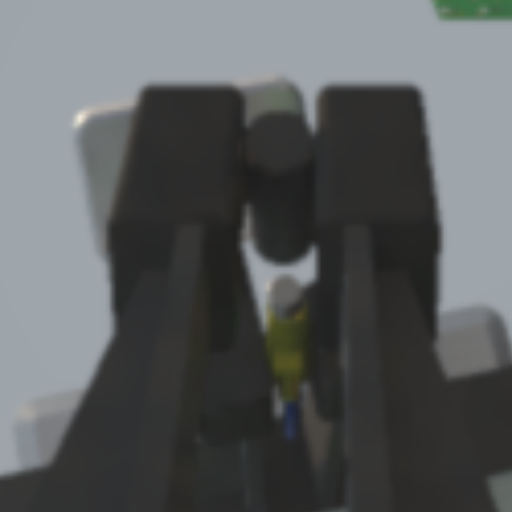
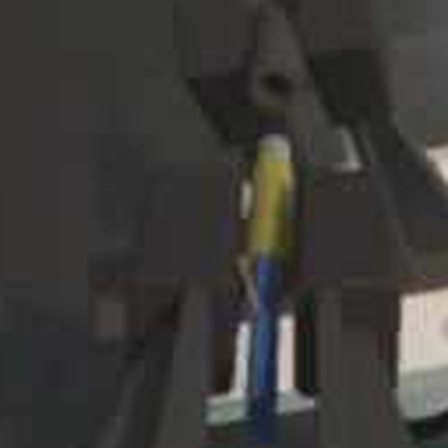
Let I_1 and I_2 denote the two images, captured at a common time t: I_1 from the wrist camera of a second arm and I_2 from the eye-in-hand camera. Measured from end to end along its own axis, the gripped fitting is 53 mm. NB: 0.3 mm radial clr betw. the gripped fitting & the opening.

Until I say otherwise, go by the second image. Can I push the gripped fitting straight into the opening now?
Yes. It's lined up and straight, so guide it straight in.
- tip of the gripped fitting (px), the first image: (285, 289)
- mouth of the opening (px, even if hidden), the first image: (283, 236)
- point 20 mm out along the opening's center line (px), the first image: (286, 299)
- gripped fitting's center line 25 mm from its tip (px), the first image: (288, 355)
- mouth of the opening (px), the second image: (275, 88)
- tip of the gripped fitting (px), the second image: (273, 148)
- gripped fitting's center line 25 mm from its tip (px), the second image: (268, 258)
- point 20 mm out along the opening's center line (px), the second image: (272, 161)
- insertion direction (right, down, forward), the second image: [0.01, -0.55, 0.83]
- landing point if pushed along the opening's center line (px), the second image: (276, 87)
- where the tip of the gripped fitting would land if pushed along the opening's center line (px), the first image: (282, 235)
